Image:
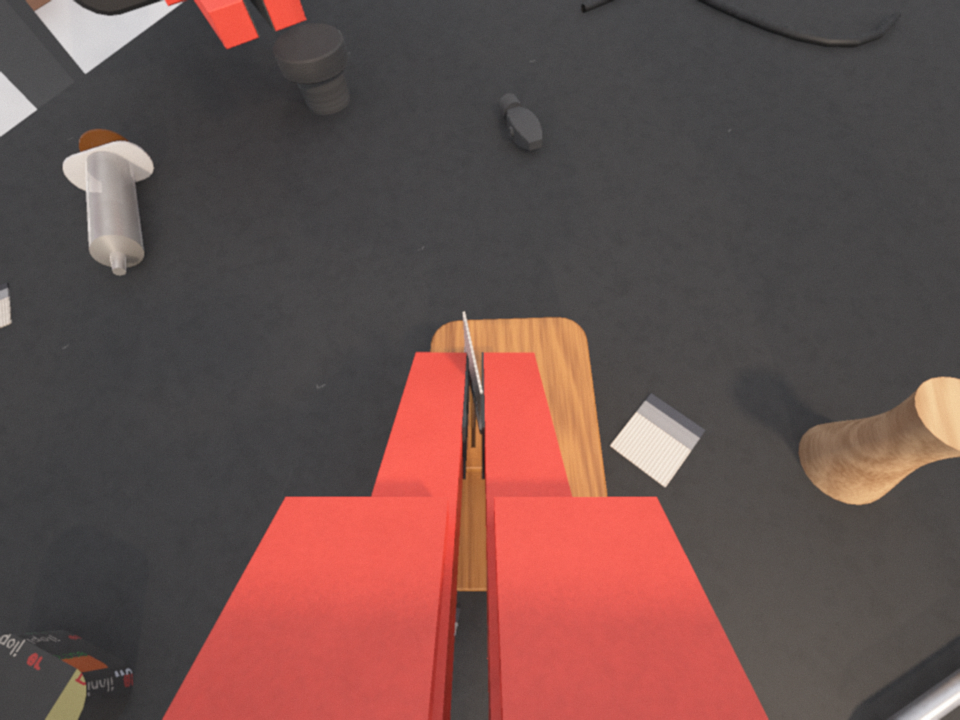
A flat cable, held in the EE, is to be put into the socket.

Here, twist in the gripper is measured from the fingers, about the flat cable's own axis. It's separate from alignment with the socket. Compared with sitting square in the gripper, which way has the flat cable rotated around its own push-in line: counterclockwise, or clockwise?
It has rotated counterclockwise, by 11 degrees.
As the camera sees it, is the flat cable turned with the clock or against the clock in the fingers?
against
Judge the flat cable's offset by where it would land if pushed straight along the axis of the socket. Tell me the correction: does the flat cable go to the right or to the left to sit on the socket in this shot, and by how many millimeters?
To the left, 1 millimeter
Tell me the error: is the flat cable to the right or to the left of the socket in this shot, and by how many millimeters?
To the right, 1 millimeter
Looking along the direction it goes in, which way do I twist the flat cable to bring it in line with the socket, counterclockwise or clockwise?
Twist it 11° clockwise.
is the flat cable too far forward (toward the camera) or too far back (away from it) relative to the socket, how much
too far forward, 1 mm
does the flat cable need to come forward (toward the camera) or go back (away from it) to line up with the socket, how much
back, 1 mm
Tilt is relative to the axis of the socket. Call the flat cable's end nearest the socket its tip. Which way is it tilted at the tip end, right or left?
left
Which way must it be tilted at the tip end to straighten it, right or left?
right
